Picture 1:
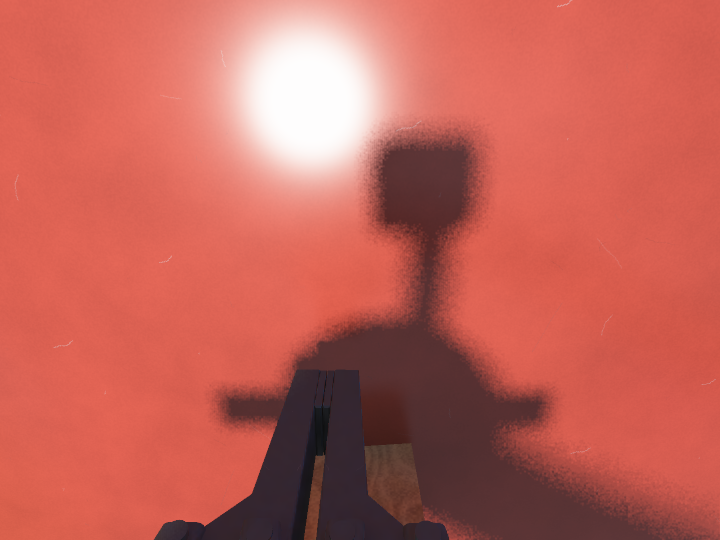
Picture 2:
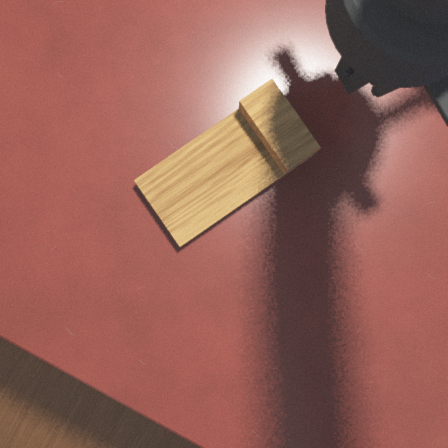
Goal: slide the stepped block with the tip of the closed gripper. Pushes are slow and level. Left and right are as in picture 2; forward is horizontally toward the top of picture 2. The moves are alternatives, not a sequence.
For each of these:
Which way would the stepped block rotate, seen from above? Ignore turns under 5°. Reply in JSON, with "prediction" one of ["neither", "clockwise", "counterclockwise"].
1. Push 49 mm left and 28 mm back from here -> {"prediction": "neither"}
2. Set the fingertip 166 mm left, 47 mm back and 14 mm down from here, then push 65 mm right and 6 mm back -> {"prediction": "counterclockwise"}
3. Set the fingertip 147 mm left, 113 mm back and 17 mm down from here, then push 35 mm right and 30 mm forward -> {"prediction": "neither"}
